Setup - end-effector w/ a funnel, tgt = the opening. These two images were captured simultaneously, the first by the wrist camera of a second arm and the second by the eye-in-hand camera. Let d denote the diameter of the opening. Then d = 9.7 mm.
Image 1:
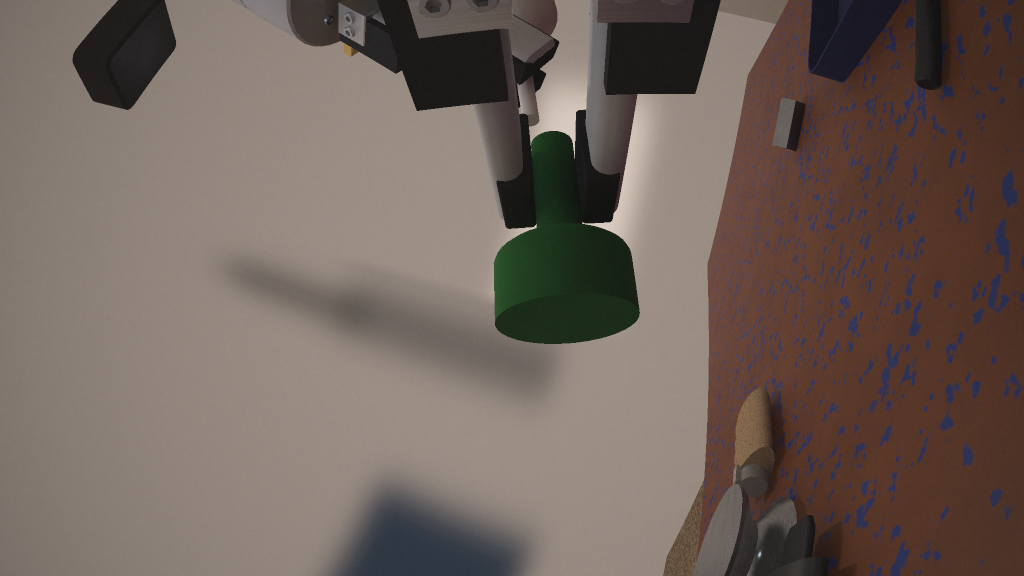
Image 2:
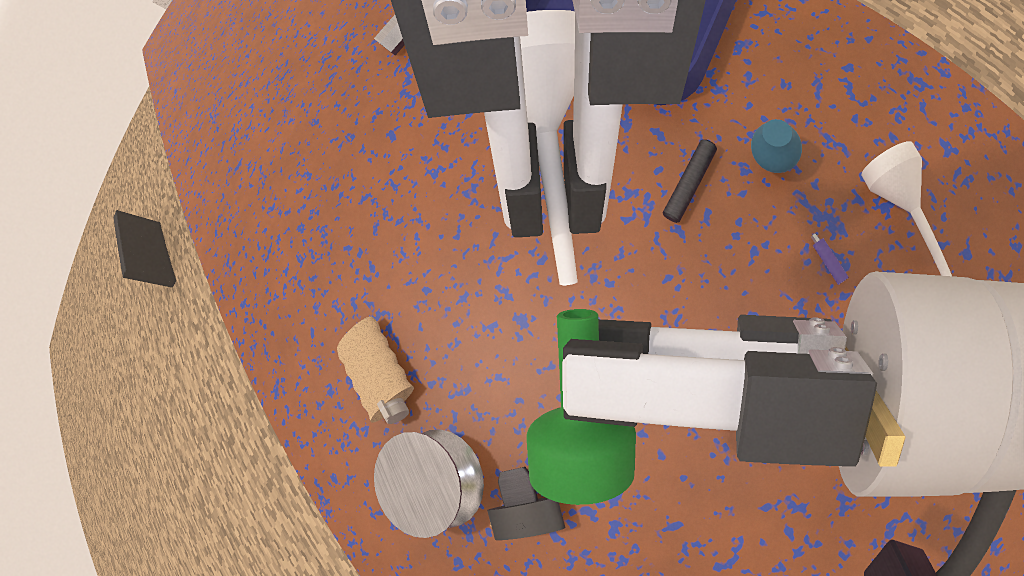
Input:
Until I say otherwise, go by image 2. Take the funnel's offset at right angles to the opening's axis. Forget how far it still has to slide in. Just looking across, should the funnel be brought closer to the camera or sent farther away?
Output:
farther away
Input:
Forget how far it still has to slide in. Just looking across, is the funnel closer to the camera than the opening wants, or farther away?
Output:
closer
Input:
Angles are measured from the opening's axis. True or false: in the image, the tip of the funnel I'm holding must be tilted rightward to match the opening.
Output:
False
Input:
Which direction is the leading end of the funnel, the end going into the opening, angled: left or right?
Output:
right
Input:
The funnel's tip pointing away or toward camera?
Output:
away
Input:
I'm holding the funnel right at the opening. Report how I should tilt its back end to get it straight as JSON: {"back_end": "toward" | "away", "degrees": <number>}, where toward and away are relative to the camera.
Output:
{"back_end": "away", "degrees": 2}
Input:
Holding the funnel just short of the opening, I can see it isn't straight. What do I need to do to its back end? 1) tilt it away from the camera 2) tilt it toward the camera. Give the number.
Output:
1
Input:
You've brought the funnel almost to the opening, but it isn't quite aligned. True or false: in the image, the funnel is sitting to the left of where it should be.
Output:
True
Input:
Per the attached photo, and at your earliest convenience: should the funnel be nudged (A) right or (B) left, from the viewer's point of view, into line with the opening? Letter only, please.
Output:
A
